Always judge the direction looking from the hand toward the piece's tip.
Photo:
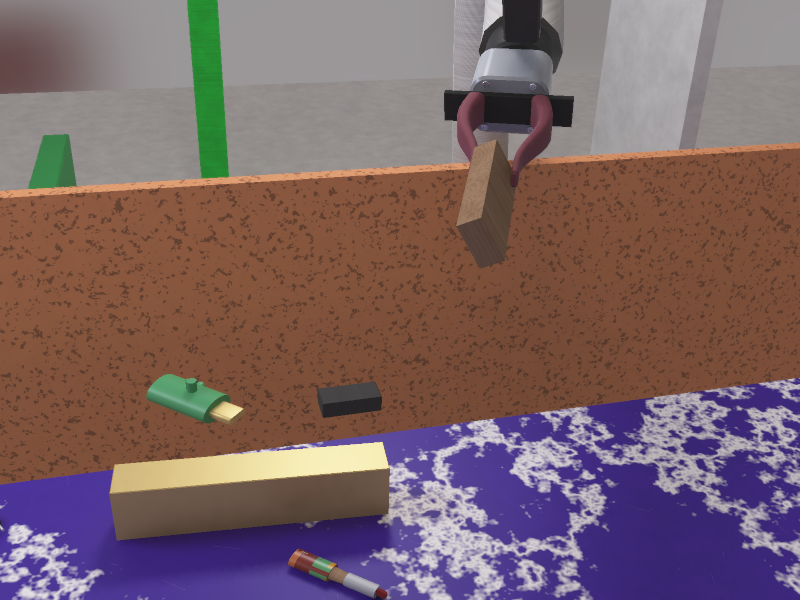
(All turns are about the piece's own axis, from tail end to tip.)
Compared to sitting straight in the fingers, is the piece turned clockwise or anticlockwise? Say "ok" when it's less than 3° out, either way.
Clockwise
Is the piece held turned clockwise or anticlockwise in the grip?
Clockwise
